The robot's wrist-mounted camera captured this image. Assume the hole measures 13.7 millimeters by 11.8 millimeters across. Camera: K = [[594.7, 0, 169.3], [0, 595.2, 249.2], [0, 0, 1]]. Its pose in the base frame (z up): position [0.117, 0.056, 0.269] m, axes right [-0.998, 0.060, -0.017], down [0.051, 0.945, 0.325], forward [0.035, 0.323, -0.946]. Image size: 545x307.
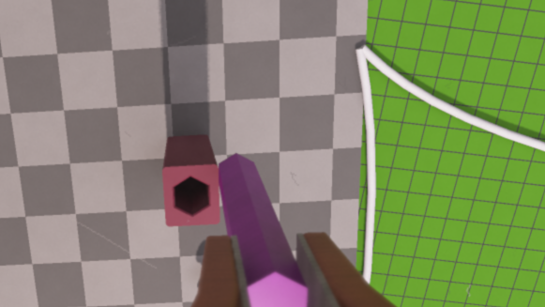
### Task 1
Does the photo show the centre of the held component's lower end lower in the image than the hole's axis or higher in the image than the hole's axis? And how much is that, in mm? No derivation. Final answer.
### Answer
Higher, 9.4 mm
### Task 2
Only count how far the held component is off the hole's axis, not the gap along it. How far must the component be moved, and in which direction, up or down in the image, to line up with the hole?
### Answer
9.4 mm down
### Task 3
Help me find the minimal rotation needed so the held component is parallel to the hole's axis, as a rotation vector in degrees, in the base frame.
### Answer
[3, -1, 0]
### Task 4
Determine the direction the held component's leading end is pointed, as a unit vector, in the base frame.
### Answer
[-0.02, -0.05, -1.00]
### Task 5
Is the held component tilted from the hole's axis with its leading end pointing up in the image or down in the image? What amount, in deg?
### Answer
Up, 3 deg
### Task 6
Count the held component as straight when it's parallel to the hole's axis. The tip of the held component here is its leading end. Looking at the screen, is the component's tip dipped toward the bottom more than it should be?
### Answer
No
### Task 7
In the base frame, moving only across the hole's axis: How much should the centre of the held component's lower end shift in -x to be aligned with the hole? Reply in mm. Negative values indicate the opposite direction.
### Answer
-14.8
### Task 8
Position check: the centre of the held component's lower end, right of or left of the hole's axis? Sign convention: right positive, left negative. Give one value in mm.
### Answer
+14.3
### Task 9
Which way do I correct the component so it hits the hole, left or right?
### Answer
left
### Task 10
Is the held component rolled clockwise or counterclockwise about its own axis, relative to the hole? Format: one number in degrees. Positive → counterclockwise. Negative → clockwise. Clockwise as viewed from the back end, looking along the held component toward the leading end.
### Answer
-1
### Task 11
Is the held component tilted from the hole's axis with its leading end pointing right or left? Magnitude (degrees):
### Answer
Right, 1 deg
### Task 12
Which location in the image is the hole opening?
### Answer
[191, 196]
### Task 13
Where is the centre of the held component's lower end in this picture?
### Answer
[236, 172]
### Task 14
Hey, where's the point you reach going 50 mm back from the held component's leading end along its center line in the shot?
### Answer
[250, 224]
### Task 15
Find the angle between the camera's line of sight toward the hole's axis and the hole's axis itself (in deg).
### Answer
14 deg
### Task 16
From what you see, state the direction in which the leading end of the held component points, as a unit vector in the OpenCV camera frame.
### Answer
[0.03, -0.37, 0.93]
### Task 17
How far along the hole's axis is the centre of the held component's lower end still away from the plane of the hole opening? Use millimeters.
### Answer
Can't tell exactly from nearly end-on: roughly 2 to 24 mm. A side view would help.
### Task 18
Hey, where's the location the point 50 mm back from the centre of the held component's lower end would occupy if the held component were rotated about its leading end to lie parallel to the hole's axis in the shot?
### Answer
[254, 214]
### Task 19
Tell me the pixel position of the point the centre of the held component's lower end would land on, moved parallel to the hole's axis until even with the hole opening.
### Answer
[234, 168]
